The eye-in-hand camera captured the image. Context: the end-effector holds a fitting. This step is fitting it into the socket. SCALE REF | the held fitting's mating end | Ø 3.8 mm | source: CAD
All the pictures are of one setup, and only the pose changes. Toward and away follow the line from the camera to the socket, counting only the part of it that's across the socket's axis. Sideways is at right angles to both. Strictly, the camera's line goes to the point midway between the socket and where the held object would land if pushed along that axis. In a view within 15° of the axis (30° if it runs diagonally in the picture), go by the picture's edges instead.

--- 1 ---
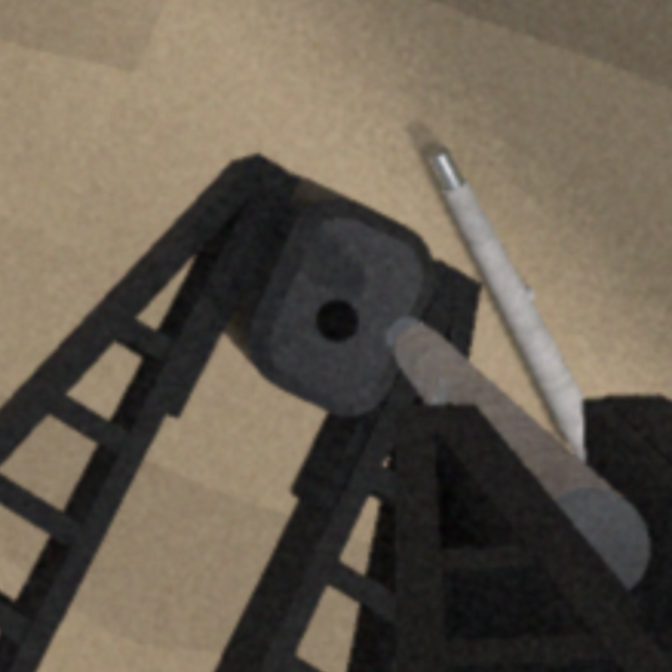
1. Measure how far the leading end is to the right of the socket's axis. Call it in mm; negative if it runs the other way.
4.1
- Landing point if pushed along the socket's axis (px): (377, 316)
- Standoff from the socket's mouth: 11.5 mm

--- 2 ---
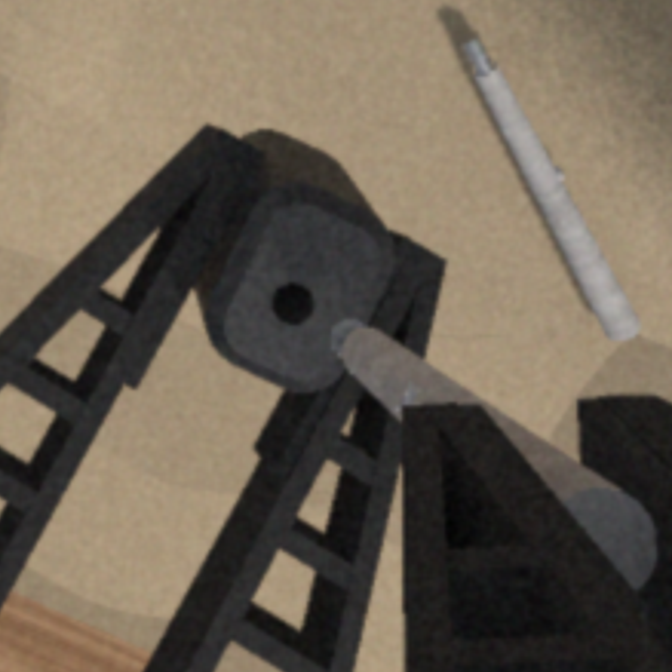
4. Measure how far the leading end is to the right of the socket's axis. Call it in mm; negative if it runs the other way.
3.5
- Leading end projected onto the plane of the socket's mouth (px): (330, 302)
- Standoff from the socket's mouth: 11.5 mm
